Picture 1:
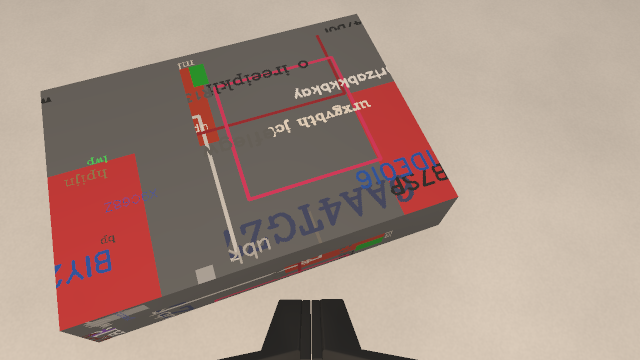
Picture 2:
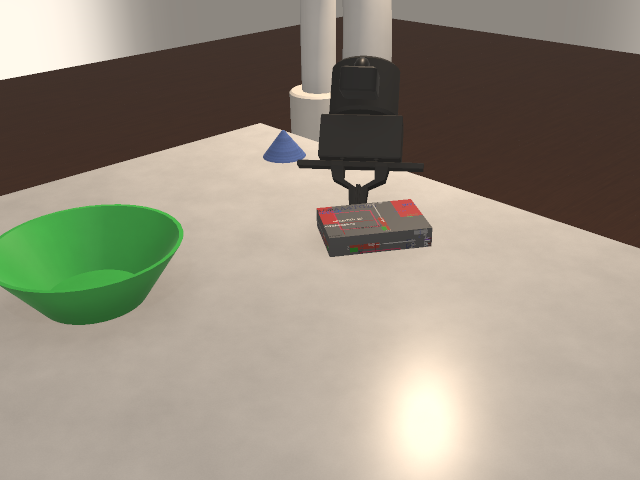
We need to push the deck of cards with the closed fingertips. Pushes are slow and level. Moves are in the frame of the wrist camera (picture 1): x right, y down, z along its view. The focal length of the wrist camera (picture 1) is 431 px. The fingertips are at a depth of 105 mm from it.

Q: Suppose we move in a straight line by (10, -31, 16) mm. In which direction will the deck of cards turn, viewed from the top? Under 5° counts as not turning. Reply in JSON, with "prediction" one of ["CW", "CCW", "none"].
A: {"prediction": "CCW"}

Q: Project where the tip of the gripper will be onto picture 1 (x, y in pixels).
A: (346, 192)

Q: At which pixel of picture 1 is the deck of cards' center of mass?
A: (242, 159)
